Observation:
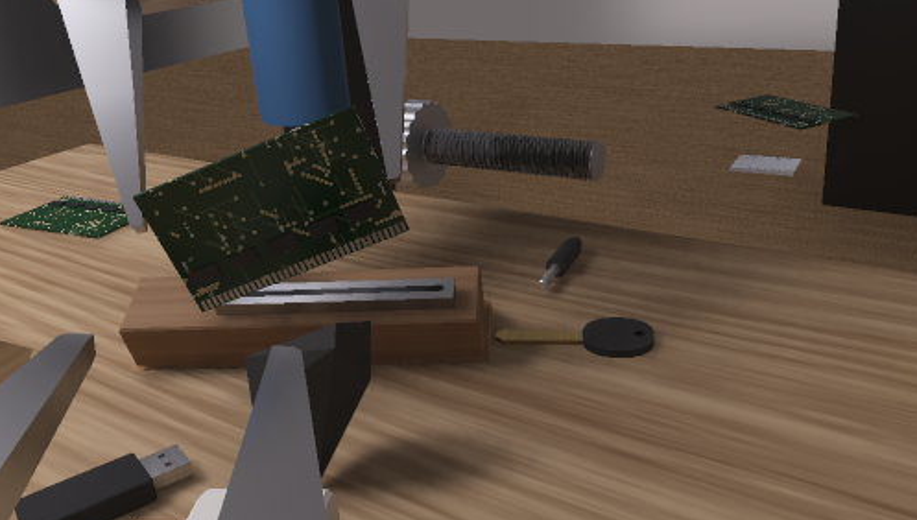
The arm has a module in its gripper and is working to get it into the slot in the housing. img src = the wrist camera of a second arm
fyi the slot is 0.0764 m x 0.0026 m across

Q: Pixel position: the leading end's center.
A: [304, 271]

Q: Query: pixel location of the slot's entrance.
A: [332, 291]

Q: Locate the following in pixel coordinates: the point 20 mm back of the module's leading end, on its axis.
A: [278, 221]

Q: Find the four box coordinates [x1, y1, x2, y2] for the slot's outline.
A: [226, 285, 442, 297]

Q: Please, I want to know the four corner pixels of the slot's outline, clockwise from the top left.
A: [227, 292], [442, 285], [441, 290], [226, 297]

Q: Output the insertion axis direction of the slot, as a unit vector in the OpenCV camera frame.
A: [0.12, 0.72, 0.68]

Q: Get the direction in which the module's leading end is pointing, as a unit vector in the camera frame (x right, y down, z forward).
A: [0.37, 0.82, 0.43]

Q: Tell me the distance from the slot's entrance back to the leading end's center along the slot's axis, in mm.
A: 11.3

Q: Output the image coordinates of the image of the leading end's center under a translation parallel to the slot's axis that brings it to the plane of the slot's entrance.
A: [311, 293]

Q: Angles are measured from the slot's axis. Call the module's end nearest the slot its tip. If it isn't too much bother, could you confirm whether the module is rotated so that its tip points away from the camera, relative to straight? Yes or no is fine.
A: No

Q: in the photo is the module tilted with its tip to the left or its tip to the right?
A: right

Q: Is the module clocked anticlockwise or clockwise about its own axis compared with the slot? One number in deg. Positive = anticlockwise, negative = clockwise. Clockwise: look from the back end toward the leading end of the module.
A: +13

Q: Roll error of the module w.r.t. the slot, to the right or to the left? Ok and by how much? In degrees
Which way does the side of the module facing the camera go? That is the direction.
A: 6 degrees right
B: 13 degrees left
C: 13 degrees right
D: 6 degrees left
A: C
